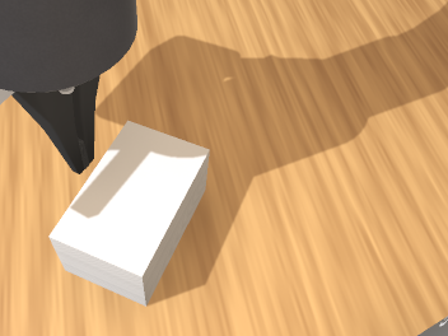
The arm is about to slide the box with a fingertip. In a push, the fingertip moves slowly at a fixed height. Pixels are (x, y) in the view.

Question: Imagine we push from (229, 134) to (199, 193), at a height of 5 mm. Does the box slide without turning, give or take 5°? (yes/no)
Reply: no
